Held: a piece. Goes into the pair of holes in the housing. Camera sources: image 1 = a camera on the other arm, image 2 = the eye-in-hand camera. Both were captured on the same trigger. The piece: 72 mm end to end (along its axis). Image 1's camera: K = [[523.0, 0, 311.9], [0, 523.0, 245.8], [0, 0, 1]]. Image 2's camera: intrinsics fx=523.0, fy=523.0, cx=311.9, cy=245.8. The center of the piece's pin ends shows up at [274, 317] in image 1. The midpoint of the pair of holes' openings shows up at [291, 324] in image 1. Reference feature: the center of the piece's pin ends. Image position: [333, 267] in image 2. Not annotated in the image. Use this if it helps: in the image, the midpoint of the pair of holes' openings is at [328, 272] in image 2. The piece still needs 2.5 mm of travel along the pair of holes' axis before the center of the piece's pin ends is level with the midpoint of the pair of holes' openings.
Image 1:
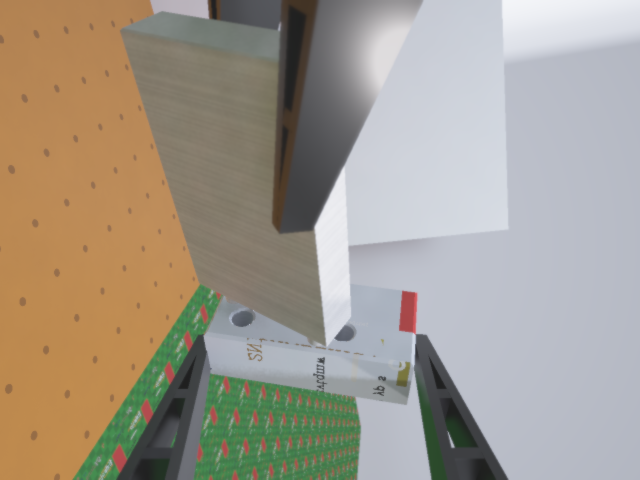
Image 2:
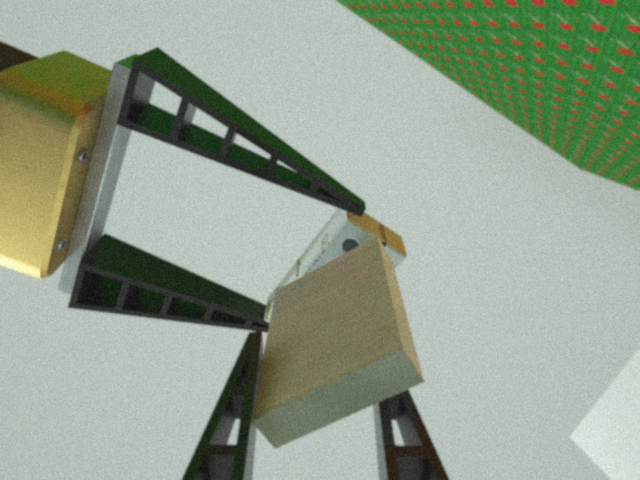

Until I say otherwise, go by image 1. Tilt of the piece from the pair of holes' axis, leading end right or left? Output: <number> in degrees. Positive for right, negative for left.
5

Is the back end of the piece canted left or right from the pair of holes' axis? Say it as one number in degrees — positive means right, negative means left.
-5

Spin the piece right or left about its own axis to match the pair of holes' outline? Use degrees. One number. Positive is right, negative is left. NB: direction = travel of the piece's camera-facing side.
24

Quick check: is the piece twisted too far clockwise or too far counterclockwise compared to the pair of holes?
clockwise

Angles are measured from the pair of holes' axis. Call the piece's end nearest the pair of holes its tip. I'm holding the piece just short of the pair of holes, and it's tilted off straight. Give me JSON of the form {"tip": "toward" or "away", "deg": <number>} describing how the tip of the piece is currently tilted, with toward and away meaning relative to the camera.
{"tip": "away", "deg": 3}

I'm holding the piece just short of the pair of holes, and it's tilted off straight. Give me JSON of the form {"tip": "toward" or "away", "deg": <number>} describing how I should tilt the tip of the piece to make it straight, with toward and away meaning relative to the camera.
{"tip": "toward", "deg": 3}

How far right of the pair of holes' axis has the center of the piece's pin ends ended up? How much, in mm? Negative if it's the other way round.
-4.3

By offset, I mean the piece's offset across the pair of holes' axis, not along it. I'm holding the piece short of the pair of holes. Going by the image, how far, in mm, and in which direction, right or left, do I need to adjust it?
4.3 mm, right

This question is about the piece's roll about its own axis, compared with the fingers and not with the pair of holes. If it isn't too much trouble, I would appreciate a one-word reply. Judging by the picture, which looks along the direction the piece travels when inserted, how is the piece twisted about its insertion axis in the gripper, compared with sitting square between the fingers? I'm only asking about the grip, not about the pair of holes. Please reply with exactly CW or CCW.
CCW
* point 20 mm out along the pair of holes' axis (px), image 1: [290, 265]
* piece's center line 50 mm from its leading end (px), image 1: [242, 148]
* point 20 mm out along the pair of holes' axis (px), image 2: [329, 304]
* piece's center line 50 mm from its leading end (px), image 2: [334, 347]
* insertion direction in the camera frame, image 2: [0.02, -0.48, 0.88]
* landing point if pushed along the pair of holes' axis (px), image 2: [333, 263]
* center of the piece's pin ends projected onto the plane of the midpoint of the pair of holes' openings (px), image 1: [275, 324]
